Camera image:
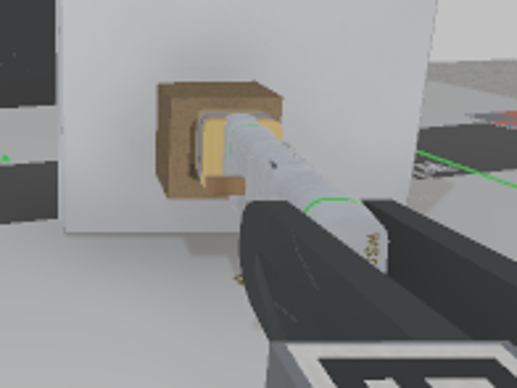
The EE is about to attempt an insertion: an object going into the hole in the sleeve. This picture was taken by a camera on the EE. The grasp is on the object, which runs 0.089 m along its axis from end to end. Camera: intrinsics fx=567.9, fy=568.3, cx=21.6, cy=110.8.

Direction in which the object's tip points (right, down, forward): [0.19, -0.16, 0.97]
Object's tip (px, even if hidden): [229, 141]
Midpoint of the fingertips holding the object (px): [300, 232]
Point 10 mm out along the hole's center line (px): [234, 161]
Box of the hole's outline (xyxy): [189, 117, 259, 180]

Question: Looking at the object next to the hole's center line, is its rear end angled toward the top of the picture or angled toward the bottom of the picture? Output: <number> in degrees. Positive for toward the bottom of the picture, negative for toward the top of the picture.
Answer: -5

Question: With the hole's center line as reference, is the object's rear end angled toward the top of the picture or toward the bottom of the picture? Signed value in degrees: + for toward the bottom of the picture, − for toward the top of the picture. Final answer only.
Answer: -5
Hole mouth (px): [223, 149]

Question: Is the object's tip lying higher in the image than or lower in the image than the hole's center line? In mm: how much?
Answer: 3.4 mm higher

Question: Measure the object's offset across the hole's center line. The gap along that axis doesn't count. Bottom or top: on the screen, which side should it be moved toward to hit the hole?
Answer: bottom
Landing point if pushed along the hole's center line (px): [226, 138]

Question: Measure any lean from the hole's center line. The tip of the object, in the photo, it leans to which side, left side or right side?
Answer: right

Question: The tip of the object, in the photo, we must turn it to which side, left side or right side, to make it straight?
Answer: left
